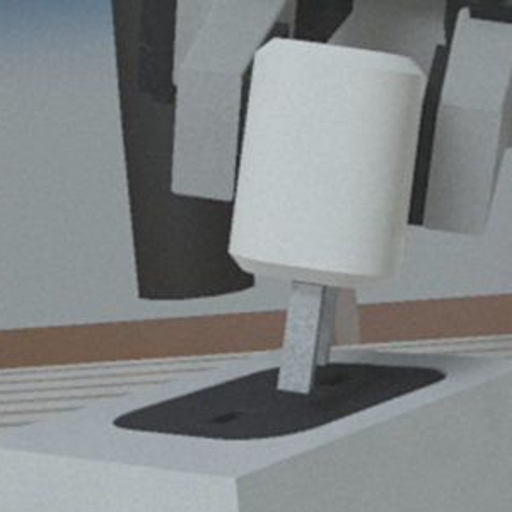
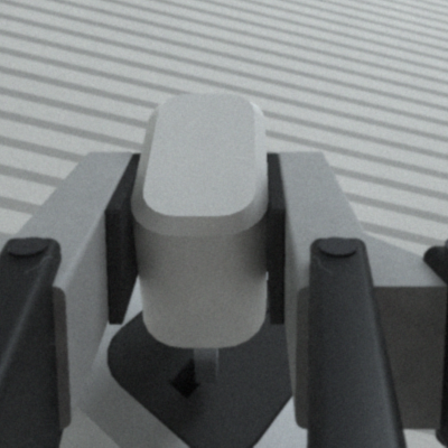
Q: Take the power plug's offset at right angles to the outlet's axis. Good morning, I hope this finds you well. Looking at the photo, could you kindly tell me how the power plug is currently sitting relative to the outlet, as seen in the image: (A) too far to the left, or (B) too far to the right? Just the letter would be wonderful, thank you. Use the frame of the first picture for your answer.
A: B

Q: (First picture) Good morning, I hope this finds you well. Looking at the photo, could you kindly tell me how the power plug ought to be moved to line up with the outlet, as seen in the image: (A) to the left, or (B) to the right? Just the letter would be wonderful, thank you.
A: A

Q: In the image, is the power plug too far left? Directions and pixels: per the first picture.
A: No

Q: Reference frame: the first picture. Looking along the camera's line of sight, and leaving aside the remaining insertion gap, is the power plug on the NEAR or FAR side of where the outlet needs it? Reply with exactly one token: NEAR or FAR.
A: NEAR

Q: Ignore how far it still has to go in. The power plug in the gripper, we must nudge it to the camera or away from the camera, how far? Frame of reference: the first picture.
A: Away from the camera, 2.9 mm.

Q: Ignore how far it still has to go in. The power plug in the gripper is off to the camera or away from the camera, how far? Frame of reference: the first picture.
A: To the camera, 2.9 mm.

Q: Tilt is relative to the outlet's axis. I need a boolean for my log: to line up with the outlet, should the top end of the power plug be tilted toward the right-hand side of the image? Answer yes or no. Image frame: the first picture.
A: no

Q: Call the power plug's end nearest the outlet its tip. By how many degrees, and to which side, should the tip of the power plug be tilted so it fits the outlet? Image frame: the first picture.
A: 13° to the right
